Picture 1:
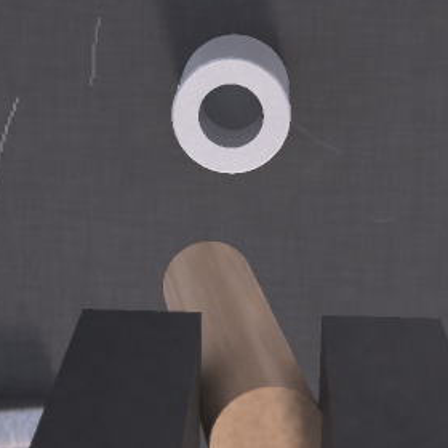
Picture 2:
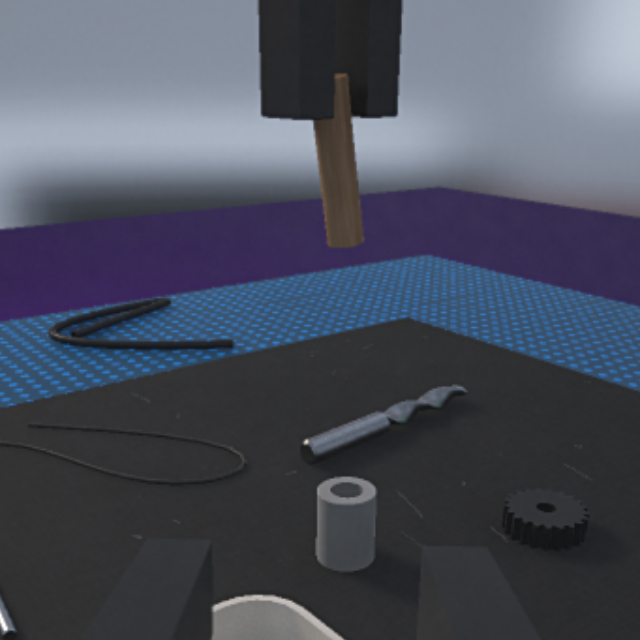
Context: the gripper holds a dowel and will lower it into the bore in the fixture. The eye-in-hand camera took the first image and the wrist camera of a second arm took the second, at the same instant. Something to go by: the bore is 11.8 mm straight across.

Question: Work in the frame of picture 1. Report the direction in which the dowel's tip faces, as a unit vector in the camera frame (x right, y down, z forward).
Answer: [-0.16, -0.26, 0.95]
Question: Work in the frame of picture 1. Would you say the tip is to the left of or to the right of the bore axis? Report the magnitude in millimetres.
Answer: 0.3 mm left
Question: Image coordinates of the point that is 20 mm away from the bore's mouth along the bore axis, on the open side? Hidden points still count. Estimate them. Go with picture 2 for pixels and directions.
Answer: (348, 438)
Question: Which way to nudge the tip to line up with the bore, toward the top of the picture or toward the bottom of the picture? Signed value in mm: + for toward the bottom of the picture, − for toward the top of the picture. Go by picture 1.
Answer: -3.7
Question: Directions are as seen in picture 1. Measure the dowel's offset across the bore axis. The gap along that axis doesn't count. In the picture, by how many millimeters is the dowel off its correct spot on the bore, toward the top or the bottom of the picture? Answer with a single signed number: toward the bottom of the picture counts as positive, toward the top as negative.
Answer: +3.7 mm
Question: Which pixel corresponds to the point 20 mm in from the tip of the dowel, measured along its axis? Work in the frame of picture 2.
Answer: (338, 175)
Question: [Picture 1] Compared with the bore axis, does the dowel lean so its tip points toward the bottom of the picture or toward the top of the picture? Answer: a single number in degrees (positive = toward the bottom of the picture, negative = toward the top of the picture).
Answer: 0
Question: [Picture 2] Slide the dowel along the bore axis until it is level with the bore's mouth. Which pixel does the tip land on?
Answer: (340, 485)
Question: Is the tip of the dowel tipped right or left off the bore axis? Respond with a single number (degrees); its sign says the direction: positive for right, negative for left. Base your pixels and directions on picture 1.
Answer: -10
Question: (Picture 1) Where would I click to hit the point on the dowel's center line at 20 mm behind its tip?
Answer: (230, 342)
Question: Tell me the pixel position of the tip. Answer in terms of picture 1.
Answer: (208, 284)
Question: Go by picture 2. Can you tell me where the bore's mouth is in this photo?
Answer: (346, 489)
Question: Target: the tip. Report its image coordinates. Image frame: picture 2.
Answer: (345, 242)
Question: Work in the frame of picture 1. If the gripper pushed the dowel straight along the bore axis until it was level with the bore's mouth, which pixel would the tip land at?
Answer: (229, 136)
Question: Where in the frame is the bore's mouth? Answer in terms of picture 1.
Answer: (231, 116)
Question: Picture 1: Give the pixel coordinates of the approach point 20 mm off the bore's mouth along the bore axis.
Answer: (227, 140)
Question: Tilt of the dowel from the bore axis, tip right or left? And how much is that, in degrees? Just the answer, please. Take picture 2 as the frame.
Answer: 7° right
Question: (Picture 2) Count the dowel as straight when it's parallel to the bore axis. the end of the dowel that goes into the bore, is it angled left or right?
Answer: right
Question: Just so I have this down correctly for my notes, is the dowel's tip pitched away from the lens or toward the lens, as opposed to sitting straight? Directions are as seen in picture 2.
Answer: Away
